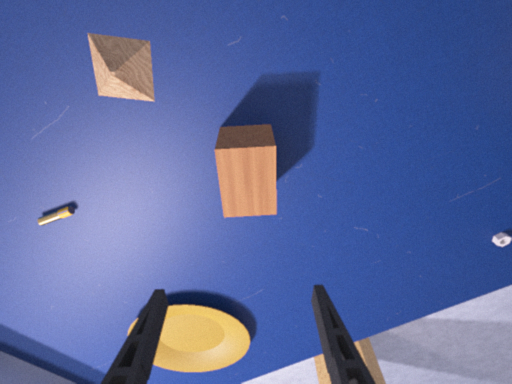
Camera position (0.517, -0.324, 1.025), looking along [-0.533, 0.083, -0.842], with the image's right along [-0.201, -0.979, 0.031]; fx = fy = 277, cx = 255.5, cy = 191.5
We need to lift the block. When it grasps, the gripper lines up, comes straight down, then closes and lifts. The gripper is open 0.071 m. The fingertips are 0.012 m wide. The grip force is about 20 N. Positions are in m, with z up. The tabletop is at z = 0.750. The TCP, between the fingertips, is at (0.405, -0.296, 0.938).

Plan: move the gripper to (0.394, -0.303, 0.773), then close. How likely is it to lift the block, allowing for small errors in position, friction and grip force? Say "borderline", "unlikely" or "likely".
likely

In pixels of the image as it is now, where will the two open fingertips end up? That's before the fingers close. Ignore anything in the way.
(216, 162) and (287, 161)
